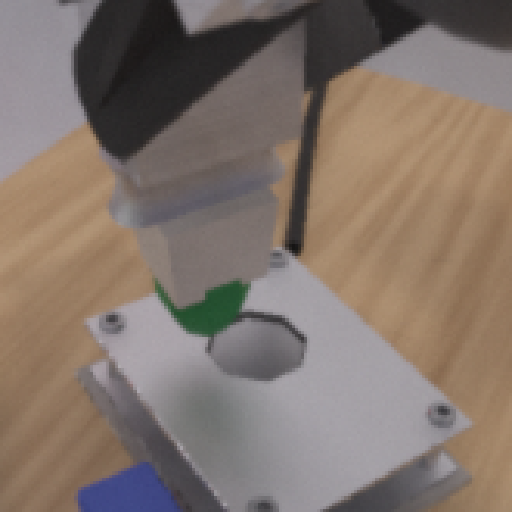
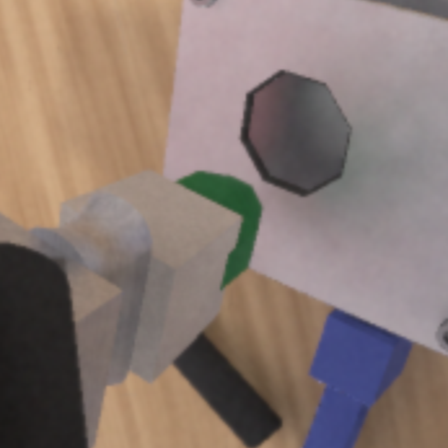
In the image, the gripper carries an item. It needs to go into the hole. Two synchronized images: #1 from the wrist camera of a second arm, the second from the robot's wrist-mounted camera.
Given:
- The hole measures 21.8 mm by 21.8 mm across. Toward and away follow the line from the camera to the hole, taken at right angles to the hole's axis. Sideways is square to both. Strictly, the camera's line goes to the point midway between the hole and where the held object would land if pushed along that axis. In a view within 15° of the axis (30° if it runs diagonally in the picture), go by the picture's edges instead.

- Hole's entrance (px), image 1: [257, 344]
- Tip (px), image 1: [205, 318]
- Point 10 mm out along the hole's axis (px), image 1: [259, 313]
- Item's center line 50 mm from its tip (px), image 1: [195, 133]
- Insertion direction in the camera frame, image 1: [-0.01, 0.72, 0.70]
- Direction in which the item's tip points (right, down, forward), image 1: [0.03, 0.66, 0.75]
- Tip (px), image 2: [236, 204]
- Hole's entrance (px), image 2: [293, 134]
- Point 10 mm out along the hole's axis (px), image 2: [266, 148]
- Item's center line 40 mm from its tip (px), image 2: [95, 303]
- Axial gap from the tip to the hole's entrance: 11.3 mm
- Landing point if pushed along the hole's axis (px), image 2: [267, 186]
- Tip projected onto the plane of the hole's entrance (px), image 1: [205, 354]
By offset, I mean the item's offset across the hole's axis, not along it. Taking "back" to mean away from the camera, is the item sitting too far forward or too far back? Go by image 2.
too far back
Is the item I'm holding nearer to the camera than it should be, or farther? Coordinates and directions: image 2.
It's farther than it should be.
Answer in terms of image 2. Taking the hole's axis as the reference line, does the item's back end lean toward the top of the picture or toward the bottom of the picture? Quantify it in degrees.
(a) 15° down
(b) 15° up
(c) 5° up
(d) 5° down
d
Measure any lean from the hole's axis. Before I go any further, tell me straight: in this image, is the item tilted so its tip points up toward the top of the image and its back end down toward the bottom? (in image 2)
Yes
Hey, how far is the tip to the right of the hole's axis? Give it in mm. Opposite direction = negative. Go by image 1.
-12.3
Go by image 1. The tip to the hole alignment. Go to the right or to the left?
Right
